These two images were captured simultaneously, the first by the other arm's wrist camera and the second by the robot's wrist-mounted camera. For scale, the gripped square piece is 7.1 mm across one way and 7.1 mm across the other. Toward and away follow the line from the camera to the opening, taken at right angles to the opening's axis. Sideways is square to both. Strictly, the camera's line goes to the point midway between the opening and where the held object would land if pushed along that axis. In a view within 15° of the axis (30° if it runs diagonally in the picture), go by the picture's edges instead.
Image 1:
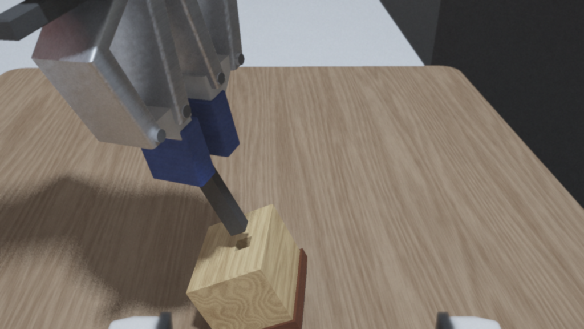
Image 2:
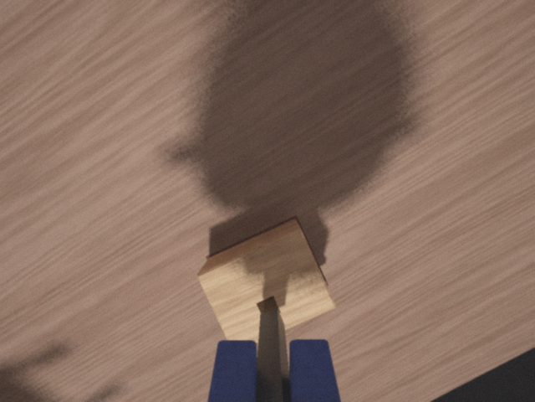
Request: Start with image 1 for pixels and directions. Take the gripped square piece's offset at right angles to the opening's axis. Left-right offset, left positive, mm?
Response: -2 mm
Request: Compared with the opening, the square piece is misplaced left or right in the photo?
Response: Right
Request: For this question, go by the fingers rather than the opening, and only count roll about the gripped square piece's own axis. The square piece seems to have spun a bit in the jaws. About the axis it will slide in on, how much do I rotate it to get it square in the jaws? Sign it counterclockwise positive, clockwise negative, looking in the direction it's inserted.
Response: -21°
